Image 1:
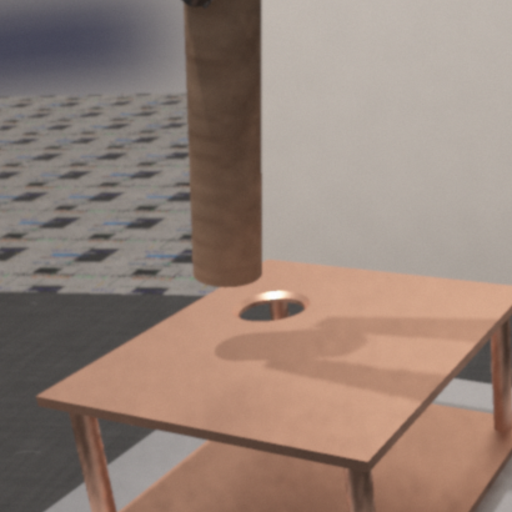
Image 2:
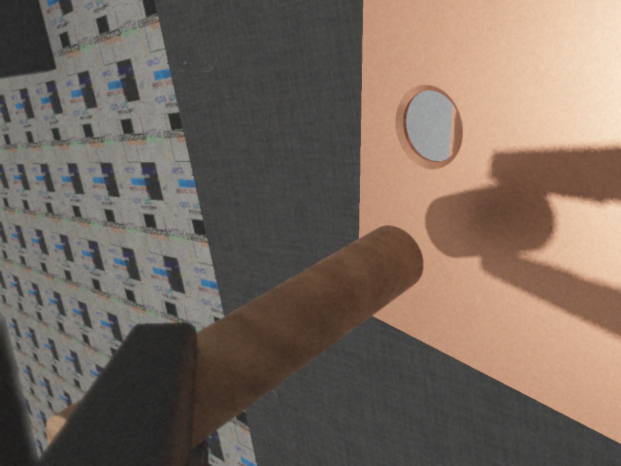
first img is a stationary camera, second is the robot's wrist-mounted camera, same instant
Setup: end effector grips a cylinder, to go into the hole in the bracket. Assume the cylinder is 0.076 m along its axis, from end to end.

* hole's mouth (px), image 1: (271, 306)
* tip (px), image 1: (227, 273)
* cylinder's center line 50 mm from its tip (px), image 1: (223, 31)
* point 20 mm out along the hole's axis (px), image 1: (261, 227)
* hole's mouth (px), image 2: (427, 127)
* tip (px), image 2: (394, 257)
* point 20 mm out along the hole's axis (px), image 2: (364, 146)
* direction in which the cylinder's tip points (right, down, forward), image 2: [0.63, -0.33, 0.70]
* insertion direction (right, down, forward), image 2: [0.74, -0.29, 0.61]
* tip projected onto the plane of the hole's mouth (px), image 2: (445, 232)
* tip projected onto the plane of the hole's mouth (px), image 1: (239, 349)

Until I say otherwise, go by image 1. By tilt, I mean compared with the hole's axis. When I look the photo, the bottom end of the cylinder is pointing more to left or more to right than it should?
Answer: left

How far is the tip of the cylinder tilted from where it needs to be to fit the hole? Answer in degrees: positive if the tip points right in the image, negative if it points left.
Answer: -7°

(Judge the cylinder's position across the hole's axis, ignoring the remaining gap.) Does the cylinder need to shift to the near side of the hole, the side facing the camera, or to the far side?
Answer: far

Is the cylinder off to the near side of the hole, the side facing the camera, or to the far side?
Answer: near

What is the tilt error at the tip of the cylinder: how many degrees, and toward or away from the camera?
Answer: 5° away from the camera

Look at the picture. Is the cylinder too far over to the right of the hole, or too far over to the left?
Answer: left
